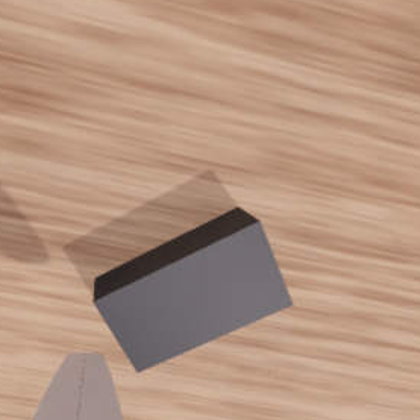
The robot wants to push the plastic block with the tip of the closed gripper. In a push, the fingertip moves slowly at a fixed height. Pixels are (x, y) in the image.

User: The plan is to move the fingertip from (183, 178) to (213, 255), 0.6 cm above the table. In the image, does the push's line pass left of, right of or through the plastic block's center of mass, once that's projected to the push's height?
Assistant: Right of it

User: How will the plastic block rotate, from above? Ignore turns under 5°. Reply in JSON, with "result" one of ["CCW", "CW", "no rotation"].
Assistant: {"result": "CW"}
